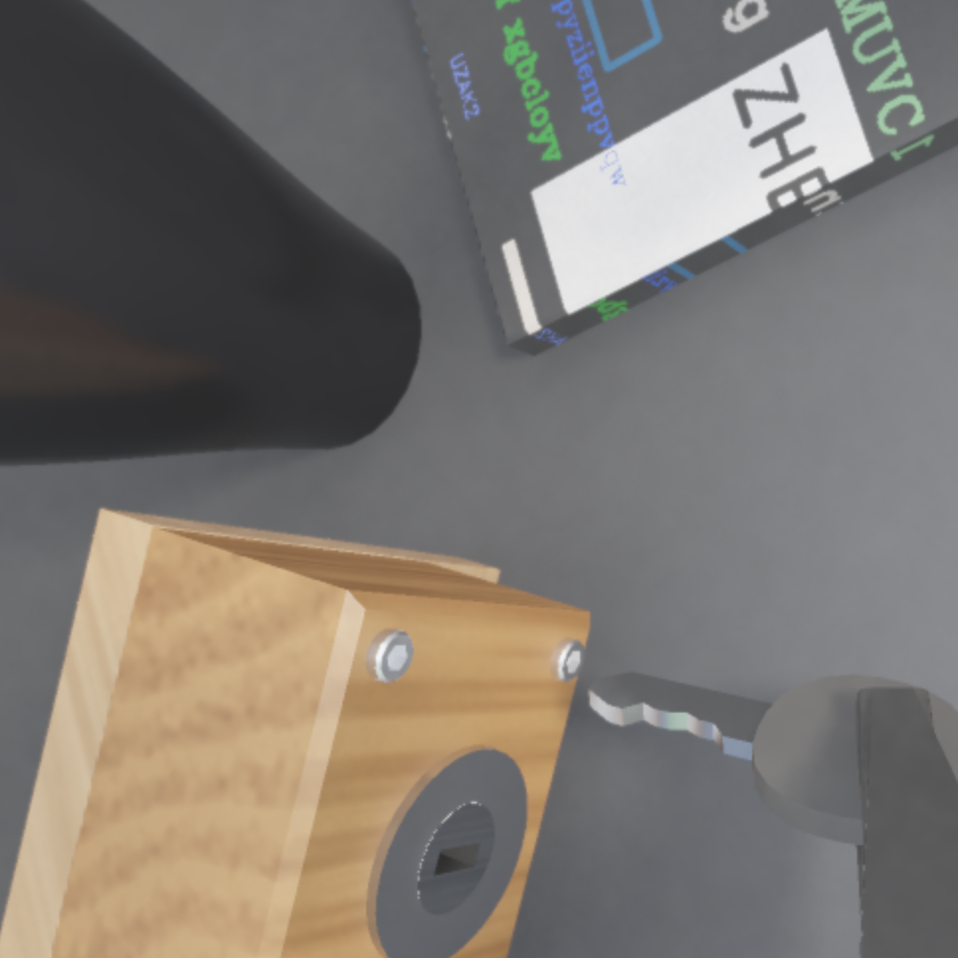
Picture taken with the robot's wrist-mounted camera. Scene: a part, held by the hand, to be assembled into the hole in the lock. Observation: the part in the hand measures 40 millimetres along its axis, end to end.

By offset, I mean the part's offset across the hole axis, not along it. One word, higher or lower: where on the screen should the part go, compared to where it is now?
lower

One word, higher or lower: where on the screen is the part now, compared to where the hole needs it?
higher

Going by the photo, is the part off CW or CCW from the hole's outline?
It's off 35° CCW.

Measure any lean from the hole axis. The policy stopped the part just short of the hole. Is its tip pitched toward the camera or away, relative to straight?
Its tip is pitched toward the camera.

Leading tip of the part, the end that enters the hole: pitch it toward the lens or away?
Away

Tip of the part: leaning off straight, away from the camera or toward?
Toward

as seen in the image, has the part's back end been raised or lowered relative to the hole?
it's been raised.

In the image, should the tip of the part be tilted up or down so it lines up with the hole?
up

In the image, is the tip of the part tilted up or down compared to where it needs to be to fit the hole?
down
